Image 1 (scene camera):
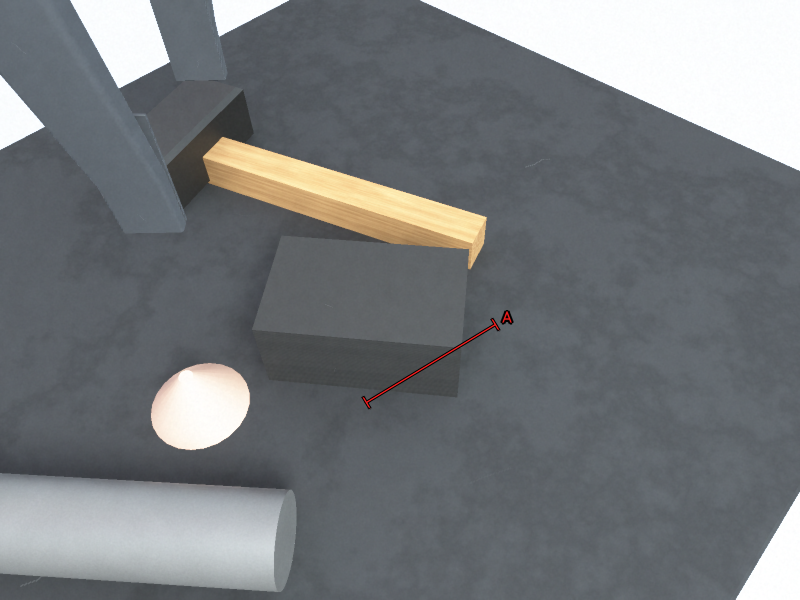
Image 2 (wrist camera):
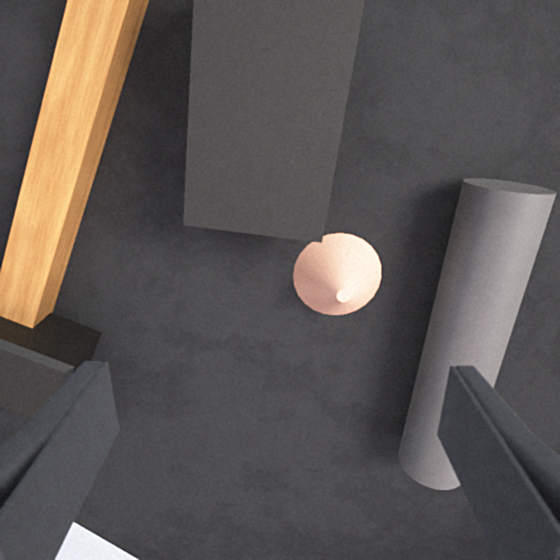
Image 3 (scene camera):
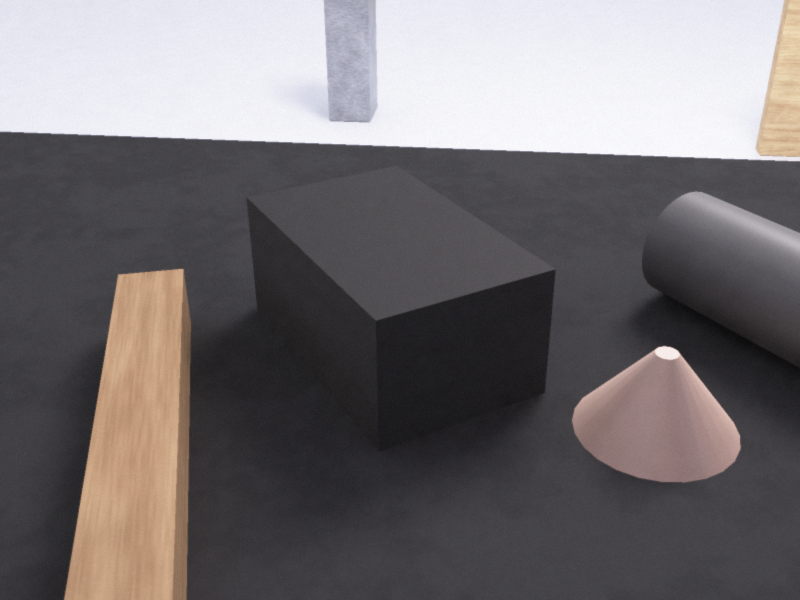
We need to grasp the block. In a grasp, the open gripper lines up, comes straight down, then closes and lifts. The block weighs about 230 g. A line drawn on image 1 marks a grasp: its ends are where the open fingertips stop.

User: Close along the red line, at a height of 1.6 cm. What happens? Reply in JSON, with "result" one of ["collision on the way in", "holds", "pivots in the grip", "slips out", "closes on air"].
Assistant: {"result": "slips out"}
